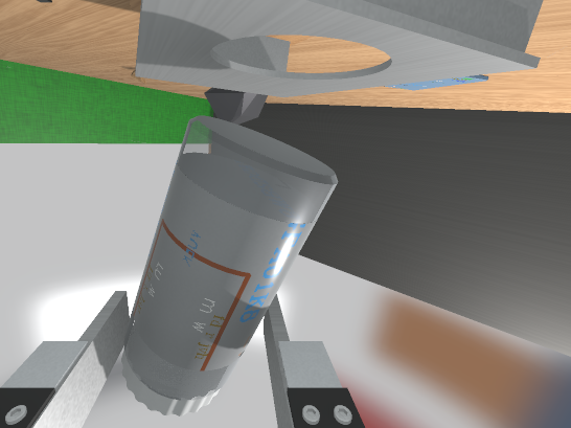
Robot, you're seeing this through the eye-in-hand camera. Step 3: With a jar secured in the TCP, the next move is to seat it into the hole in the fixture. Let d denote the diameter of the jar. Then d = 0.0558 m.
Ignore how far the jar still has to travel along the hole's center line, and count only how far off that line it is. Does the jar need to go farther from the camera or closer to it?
Farther from the camera, by 2.6 mm.
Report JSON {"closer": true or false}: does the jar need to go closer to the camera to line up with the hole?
{"closer": false}
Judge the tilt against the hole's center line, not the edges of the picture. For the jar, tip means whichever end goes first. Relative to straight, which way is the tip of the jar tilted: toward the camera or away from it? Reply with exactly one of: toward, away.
toward
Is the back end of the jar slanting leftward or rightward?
It slants leftward.
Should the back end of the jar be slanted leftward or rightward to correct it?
It should be slanted rightward.
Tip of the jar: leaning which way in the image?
Right
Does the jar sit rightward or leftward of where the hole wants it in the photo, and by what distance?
Leftward, 6.3 mm
